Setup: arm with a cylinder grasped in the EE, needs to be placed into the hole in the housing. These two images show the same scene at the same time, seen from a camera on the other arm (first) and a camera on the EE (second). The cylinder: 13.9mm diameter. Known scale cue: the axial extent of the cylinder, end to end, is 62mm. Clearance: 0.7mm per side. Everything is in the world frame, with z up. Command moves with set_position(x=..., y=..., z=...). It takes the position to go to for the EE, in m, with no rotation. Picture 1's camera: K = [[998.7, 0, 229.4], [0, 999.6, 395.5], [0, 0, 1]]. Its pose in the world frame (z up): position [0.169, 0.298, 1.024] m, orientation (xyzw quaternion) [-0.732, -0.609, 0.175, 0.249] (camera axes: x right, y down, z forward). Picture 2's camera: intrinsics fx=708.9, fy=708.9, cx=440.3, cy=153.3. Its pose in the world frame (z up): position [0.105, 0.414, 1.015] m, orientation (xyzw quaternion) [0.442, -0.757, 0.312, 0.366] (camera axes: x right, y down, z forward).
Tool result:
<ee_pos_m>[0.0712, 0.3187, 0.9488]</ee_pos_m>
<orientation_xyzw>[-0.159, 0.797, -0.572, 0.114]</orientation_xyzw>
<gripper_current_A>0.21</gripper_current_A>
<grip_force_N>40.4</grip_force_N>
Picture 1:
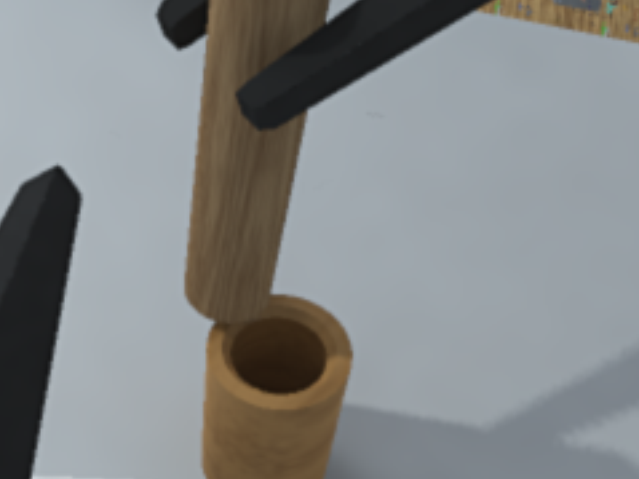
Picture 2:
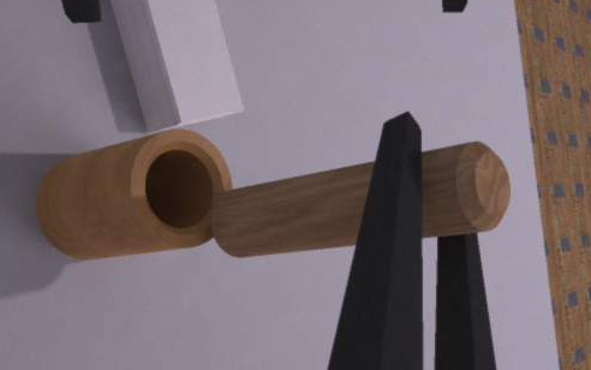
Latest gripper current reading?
0.21 A
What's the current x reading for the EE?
0.0712
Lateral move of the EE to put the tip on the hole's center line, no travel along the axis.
set_position(x=0.0827, y=0.3249, z=0.9488)
